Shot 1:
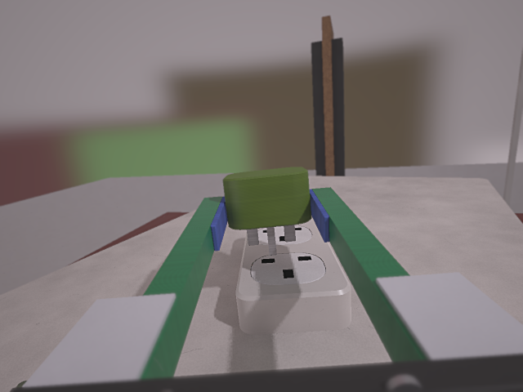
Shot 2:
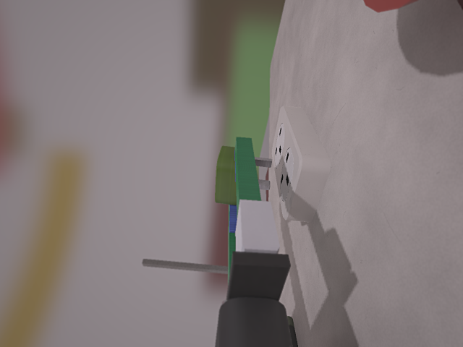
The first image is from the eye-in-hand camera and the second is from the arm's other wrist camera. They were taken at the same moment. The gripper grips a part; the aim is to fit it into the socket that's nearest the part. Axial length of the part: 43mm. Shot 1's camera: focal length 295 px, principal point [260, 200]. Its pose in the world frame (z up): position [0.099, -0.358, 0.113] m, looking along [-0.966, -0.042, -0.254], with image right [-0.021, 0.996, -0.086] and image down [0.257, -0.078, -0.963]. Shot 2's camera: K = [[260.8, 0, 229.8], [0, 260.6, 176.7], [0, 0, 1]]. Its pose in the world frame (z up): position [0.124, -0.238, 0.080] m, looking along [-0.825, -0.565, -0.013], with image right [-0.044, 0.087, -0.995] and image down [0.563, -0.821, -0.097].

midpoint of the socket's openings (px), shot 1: [287, 267]
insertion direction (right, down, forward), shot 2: [1.00, 0.10, 0.01]
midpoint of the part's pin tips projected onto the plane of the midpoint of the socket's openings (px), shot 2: [284, 181]
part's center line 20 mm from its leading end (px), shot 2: [245, 177]
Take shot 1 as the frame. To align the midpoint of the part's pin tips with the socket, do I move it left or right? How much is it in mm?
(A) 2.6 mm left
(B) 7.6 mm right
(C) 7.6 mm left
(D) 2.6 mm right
B
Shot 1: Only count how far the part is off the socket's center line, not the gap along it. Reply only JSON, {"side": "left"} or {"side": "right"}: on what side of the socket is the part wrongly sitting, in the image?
{"side": "left"}
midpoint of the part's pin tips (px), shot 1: [272, 248]
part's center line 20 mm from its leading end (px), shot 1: [269, 213]
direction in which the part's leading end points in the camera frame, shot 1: [0.10, 0.98, 0.18]
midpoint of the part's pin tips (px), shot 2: [269, 180]
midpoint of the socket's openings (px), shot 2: [286, 174]
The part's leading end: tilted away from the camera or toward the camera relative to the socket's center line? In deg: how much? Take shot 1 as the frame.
toward, 4°
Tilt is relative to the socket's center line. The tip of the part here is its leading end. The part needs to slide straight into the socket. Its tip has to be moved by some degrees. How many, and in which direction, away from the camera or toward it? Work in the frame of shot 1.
4 degrees, away from the camera.
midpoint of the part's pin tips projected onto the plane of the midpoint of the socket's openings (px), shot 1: [274, 267]
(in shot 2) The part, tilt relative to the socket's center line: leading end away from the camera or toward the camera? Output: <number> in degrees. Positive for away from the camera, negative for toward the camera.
-4
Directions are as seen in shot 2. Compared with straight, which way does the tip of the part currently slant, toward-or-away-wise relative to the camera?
Toward the camera
